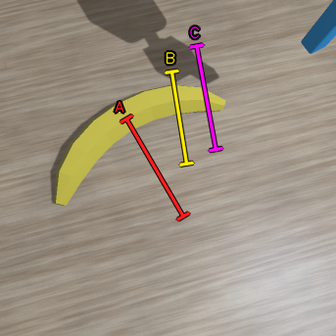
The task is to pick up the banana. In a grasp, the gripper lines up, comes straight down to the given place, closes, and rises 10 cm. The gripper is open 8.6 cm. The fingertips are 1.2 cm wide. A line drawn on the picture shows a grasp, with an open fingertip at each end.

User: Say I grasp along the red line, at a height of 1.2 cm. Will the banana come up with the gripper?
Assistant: No
